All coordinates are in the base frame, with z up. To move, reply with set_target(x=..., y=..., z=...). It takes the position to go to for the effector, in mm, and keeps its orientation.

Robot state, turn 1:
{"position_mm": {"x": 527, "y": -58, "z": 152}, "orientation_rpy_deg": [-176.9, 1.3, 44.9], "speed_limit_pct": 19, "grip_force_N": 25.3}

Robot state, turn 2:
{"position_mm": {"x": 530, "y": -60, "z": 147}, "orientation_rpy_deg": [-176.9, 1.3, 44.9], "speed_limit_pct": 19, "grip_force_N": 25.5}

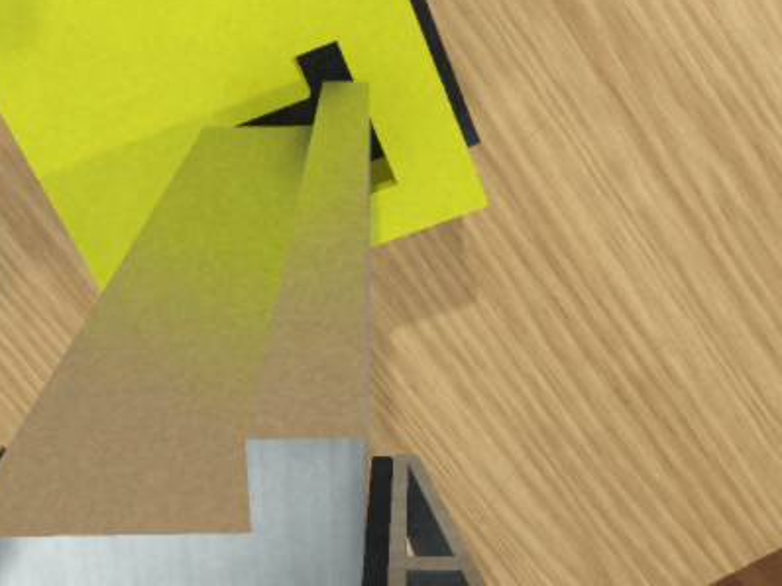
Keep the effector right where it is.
set_target(x=530, y=-60, z=147)
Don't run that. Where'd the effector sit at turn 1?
{"x": 527, "y": -58, "z": 152}
